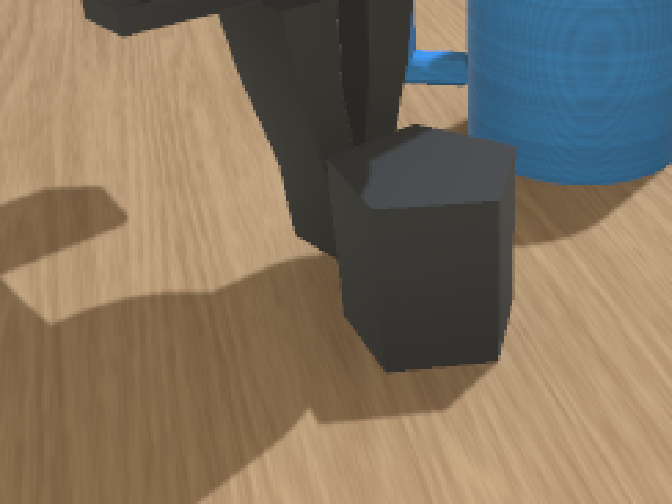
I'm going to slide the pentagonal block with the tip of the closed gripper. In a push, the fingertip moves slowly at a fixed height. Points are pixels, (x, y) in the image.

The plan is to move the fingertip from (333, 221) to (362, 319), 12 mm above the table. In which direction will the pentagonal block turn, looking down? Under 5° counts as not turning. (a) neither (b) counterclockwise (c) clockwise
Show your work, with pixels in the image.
In the image, it goes mostly down.
The center of mass is at (429, 248). Projected to the push's height, it's at (431, 285).
The push's line passes left of the center of mass.
Pushing down, left of the center of mass, turns it counterclockwise.
Answer: b
